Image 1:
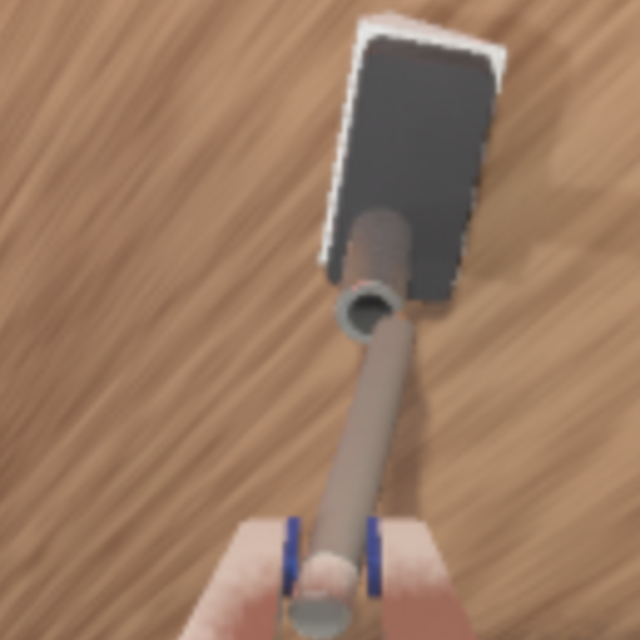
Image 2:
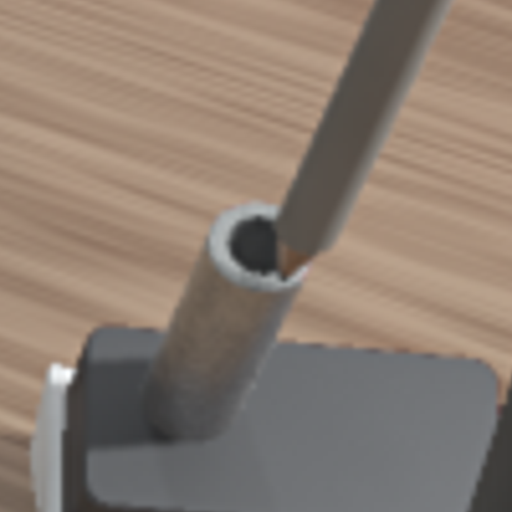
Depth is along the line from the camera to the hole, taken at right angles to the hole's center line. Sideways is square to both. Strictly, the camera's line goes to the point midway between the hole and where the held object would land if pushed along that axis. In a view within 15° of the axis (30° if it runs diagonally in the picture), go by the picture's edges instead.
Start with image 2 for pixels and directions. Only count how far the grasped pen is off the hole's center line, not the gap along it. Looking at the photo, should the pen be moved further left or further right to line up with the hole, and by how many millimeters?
Further left, 5.0 mm

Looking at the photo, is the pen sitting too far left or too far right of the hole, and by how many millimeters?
Too far right, 5.0 mm

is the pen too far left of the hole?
no

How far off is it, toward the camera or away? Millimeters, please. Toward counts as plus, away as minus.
+5.5 mm

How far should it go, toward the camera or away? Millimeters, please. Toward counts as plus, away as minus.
-5.5 mm

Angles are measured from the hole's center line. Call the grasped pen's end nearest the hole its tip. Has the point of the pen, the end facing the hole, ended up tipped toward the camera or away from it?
Toward the camera

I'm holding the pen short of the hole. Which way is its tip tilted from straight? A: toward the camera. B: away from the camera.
A

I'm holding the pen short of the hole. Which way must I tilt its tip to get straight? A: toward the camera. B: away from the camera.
B
